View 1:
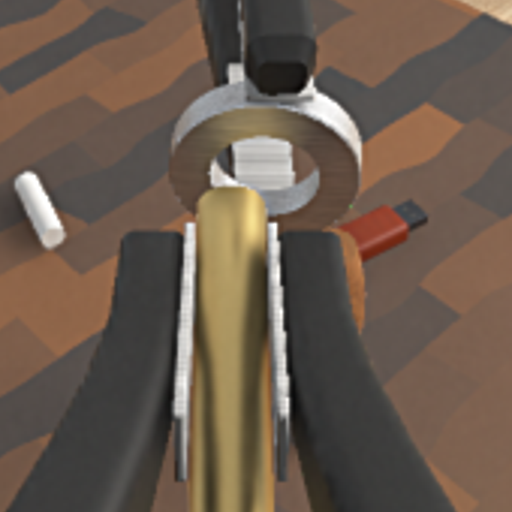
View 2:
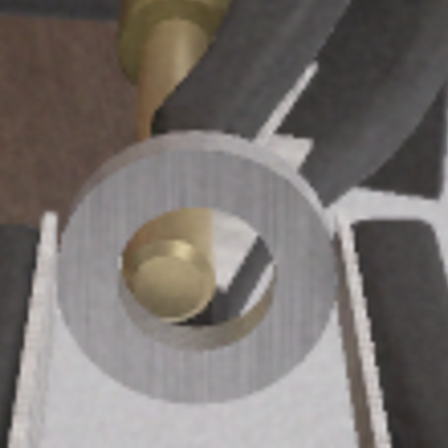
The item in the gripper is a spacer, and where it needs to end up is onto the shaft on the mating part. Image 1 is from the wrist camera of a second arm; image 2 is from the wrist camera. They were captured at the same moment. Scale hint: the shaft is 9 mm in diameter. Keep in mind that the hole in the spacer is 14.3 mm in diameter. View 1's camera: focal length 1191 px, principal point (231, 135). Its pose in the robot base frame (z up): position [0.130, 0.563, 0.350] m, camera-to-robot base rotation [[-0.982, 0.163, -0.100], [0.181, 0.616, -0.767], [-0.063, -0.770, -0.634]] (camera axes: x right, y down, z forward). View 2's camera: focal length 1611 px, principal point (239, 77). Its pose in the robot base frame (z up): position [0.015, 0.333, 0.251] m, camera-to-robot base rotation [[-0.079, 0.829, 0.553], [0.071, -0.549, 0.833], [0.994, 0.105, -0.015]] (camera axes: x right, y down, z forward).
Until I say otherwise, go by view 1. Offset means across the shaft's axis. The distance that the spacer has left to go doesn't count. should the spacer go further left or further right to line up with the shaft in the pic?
further left
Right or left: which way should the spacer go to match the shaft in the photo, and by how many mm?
Left, 4.4 mm
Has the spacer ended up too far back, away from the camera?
No
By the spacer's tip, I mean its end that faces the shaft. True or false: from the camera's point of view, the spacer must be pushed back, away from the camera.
True
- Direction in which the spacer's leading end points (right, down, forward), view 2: [-0.01, -0.32, 0.95]
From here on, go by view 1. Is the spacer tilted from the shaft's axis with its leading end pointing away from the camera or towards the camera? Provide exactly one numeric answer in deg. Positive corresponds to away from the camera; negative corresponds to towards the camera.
-1
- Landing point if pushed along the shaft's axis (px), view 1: (264, 188)
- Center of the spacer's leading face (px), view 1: (264, 177)
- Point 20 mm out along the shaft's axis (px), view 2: (163, 410)
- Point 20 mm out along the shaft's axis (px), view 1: (231, 99)
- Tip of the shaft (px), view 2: (167, 287)
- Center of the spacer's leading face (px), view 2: (197, 257)
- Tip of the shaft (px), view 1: (231, 202)
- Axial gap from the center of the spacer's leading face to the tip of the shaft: 2.0 mm
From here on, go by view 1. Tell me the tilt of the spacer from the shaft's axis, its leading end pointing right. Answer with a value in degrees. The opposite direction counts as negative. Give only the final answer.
-4
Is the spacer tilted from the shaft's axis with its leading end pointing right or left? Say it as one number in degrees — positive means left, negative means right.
+4
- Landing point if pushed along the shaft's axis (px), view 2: (197, 247)
